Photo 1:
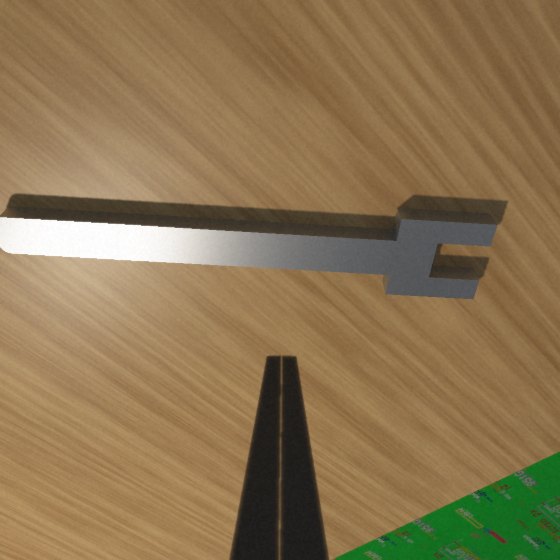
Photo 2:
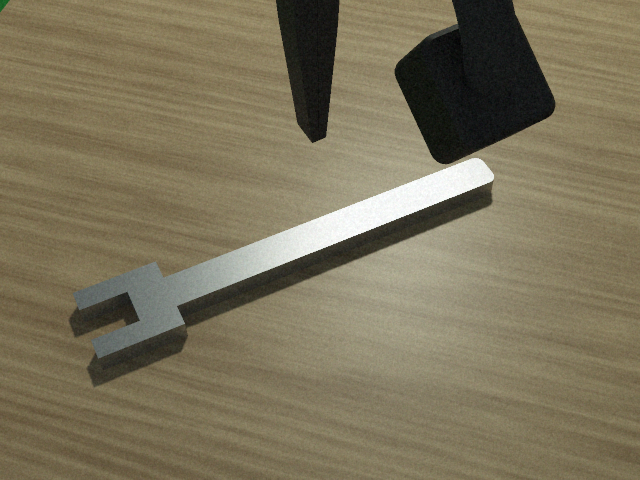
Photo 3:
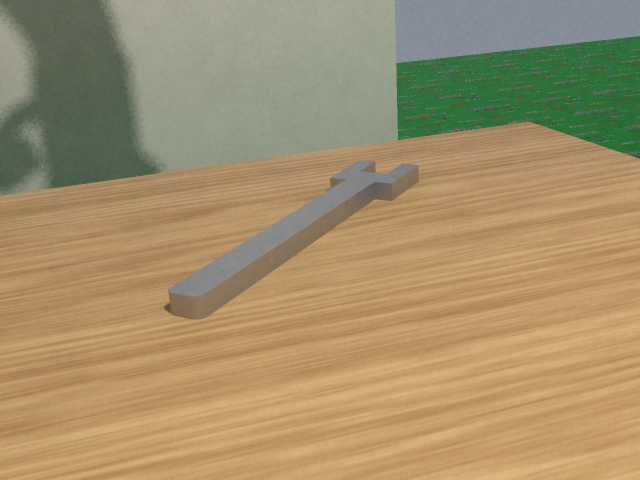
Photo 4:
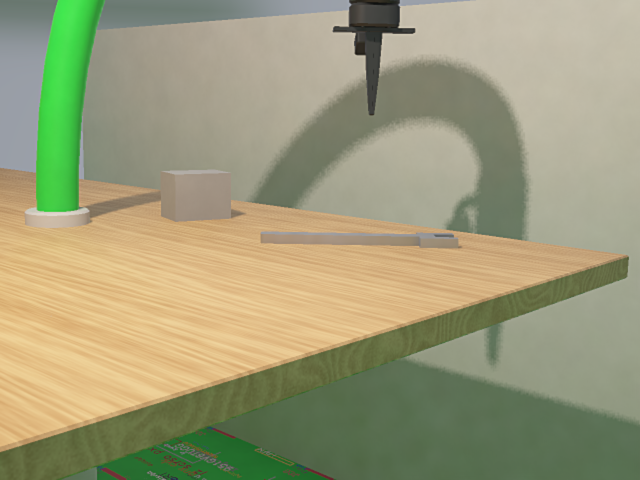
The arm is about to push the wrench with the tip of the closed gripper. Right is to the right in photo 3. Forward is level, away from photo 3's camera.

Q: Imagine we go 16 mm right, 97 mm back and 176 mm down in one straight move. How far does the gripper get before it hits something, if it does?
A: About 175 mm
